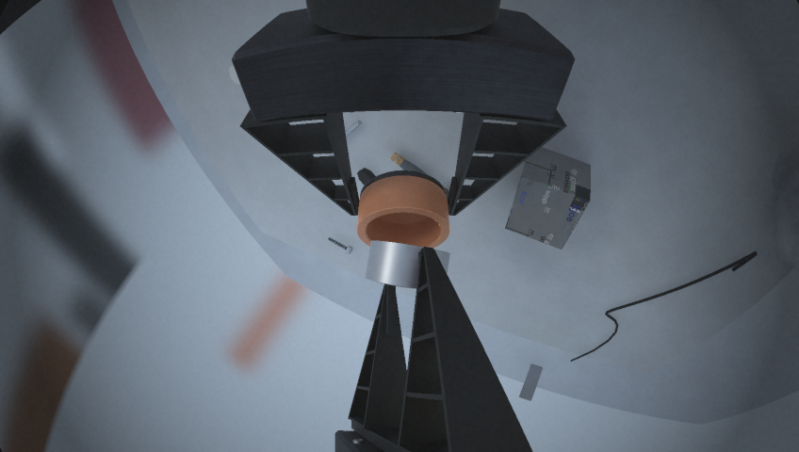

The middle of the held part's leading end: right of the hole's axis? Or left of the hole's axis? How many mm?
4 mm right

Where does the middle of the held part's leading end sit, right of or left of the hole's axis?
right

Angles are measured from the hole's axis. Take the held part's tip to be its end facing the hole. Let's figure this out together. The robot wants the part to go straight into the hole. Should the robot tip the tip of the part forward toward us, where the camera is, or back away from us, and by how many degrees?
Back away from us, 23 degrees.

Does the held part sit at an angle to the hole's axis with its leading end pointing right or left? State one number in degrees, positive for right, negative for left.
10

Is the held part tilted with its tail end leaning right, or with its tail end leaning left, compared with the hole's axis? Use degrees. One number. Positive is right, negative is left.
-10

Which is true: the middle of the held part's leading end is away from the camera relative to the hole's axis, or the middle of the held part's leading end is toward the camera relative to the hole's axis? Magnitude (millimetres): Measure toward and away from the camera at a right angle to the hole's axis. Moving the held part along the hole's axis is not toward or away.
6 mm toward

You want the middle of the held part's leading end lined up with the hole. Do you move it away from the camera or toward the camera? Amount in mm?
6 mm away

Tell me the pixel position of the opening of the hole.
(403, 233)

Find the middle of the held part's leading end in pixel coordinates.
(410, 247)

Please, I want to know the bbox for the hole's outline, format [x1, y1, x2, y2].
[365, 213, 440, 250]

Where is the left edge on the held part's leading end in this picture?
(371, 241)

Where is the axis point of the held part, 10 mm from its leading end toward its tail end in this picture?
(407, 267)

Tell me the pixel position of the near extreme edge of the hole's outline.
(402, 213)

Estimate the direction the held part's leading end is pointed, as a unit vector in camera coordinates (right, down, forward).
[0.16, -0.98, 0.10]

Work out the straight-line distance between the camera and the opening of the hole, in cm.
14.9 cm

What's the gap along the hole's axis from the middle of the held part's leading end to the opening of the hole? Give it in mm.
11 mm

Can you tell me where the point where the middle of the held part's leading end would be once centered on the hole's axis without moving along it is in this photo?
(403, 253)

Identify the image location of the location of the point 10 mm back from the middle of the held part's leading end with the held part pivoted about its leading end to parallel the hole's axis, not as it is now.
(410, 266)

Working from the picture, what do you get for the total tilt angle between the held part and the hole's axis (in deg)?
25
